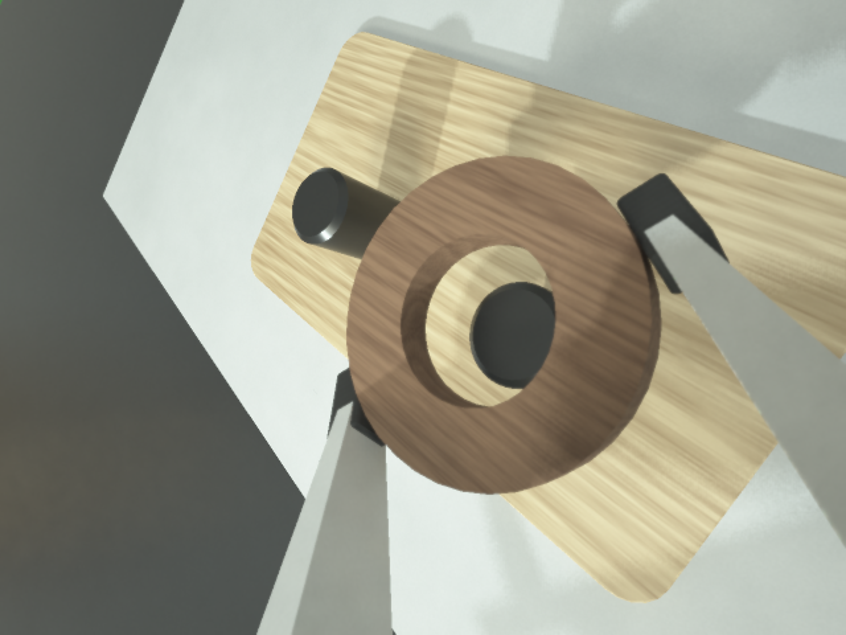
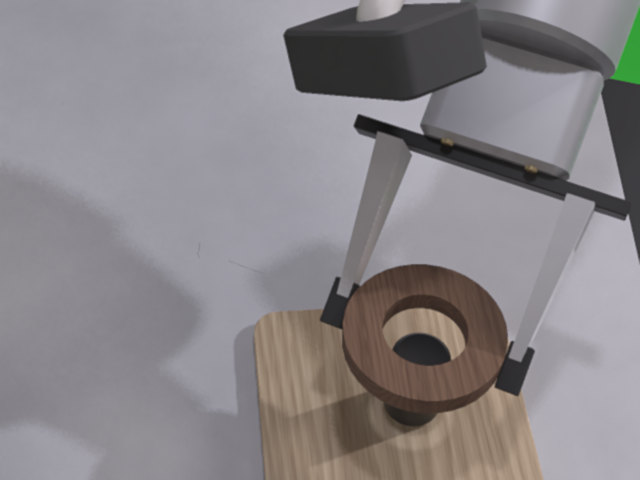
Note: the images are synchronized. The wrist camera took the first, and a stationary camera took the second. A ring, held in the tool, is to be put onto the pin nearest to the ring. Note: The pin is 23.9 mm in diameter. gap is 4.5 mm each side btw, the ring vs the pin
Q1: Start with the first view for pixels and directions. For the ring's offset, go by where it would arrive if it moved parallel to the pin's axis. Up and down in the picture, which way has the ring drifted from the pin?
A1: Up
